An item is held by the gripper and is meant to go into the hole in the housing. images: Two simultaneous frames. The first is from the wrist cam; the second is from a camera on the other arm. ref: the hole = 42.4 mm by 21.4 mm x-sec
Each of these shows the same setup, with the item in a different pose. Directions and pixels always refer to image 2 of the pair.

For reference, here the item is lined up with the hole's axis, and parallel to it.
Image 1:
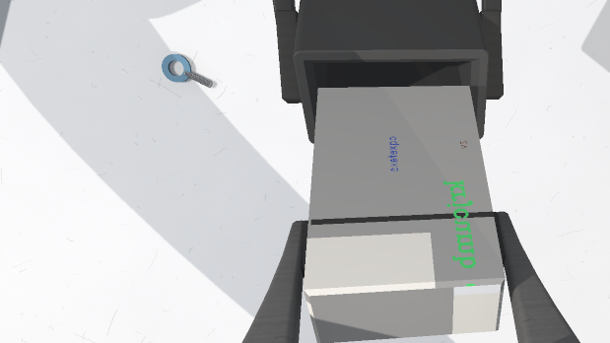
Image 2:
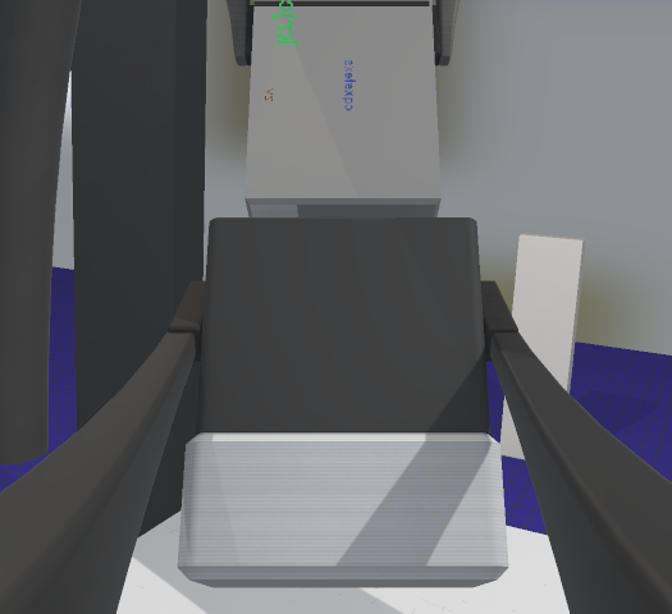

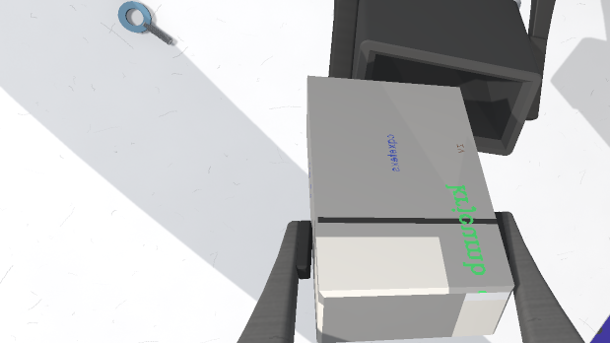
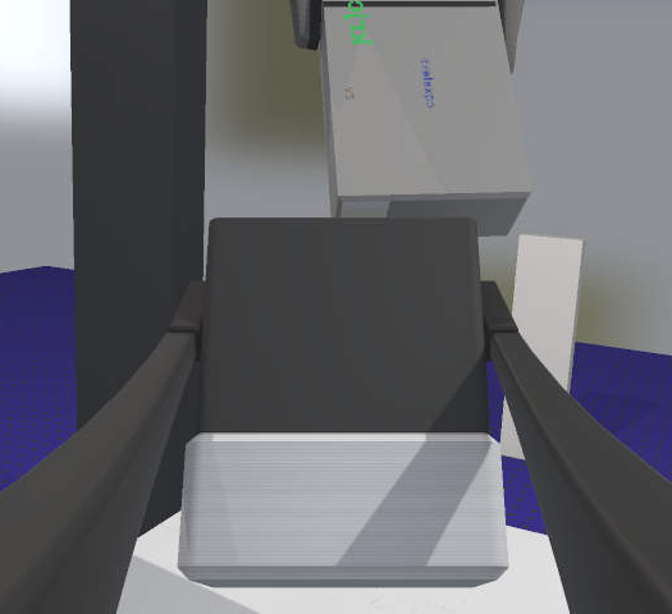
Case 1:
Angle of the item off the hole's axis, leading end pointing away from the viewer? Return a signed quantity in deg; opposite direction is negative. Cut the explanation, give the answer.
-1

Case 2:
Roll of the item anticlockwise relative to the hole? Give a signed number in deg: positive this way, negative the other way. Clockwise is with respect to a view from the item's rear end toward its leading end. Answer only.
+4

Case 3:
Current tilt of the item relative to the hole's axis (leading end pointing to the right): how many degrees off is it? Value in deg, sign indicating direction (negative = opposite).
+4

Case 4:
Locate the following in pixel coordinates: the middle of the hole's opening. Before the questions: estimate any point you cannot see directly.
[343, 250]

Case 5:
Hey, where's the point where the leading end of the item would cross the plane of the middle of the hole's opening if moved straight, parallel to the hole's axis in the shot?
[430, 249]
